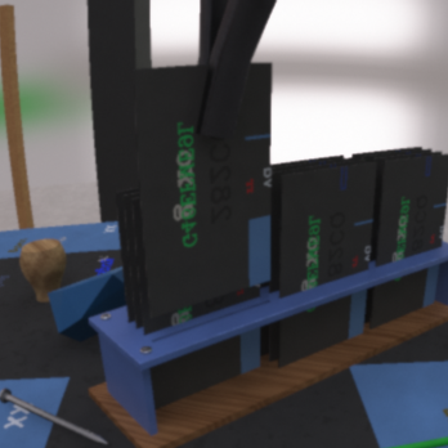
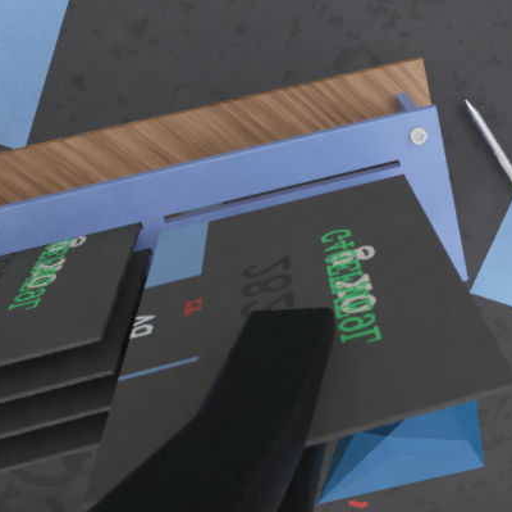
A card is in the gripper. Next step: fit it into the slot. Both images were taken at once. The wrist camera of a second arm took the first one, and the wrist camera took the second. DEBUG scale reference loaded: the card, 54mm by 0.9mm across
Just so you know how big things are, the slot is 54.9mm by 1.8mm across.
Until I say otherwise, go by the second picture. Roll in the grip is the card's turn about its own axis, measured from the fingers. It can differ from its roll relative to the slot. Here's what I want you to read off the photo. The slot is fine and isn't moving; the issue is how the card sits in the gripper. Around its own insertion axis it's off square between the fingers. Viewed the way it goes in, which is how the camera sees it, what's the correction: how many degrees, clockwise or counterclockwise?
6 degrees clockwise
